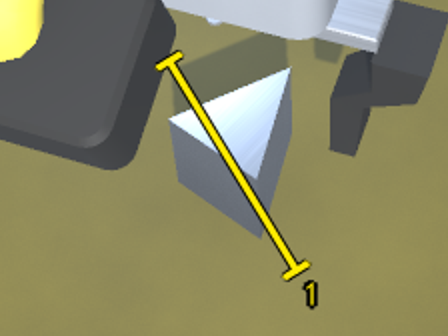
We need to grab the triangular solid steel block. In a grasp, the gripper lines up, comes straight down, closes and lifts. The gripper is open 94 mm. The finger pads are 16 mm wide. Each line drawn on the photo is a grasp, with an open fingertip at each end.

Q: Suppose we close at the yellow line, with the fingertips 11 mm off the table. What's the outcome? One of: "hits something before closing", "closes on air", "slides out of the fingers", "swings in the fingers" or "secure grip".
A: secure grip
